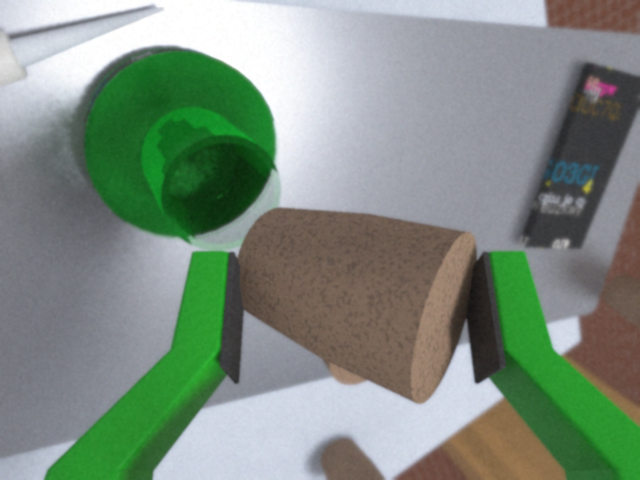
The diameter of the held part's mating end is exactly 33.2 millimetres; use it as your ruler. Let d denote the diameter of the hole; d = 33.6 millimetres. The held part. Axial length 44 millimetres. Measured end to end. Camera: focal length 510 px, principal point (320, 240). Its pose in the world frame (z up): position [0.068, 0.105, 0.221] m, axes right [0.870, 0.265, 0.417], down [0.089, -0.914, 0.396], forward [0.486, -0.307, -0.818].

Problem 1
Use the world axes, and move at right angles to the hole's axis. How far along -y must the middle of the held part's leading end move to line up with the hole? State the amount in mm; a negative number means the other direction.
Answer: -1

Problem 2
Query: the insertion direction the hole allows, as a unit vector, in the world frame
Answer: [0.00, 0.00, -1.00]

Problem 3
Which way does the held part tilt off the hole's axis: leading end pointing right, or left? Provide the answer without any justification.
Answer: Left

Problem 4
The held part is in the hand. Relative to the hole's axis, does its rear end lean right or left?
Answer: Right

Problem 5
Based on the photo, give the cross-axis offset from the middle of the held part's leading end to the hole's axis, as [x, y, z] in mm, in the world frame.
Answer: [0.7, 0.9, 0.0]

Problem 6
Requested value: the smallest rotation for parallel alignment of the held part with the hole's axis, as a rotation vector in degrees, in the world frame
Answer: [10, -31, 0]

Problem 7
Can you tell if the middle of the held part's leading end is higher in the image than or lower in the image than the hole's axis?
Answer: Lower
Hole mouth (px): (223, 195)
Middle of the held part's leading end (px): (271, 261)
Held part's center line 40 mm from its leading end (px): (428, 312)
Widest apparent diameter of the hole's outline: 107 px
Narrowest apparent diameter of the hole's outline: 98 px
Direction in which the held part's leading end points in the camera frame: [-0.84, -0.24, 0.49]
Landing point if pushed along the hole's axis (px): (221, 197)
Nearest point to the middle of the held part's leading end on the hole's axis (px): (275, 258)
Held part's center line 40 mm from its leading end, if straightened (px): (348, 359)
